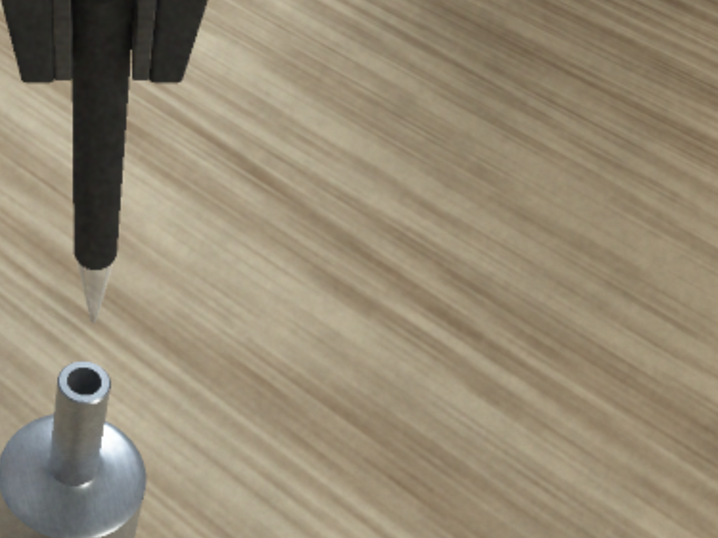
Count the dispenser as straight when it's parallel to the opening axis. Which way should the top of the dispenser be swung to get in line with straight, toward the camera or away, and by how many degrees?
Away from the camera, 18.8°

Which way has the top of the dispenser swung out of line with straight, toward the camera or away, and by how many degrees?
Toward the camera, 18.8°

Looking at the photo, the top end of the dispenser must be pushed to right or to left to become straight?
right

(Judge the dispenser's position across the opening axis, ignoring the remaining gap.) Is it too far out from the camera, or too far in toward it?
Too far in toward the camera, 1 mm.

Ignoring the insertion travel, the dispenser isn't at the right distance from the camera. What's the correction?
Move it farther from the camera.
